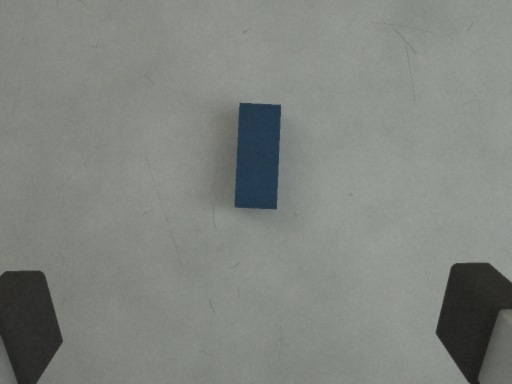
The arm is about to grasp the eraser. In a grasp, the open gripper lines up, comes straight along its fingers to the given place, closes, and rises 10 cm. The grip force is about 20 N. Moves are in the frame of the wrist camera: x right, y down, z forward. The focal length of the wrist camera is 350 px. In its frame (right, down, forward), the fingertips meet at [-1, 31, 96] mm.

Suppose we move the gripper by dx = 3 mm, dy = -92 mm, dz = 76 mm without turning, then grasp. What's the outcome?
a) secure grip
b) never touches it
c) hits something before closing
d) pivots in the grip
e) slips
b

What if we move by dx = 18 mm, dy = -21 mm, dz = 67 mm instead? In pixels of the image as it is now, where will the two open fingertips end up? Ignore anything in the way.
[176, 213] and [403, 210]

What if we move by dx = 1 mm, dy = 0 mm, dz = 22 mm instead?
[96, 286] and [410, 280]
